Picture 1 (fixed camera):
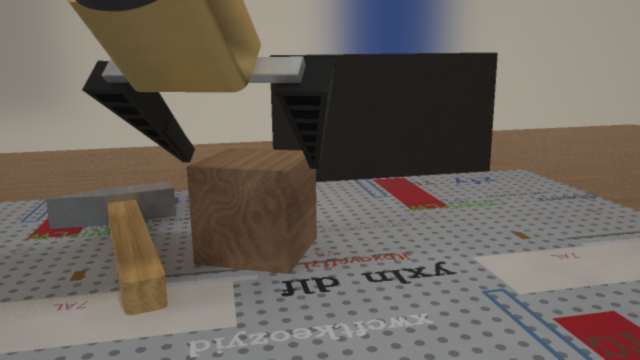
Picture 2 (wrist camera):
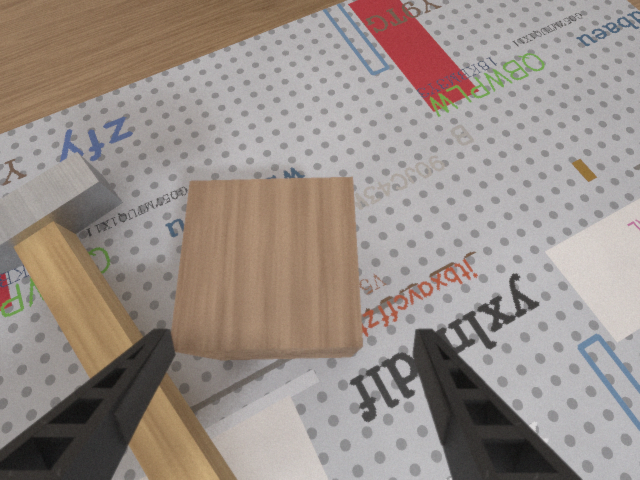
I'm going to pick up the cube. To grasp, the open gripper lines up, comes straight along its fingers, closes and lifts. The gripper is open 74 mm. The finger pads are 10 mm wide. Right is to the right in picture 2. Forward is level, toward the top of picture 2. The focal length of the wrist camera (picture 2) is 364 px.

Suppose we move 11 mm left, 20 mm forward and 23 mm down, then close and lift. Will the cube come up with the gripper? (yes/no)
yes
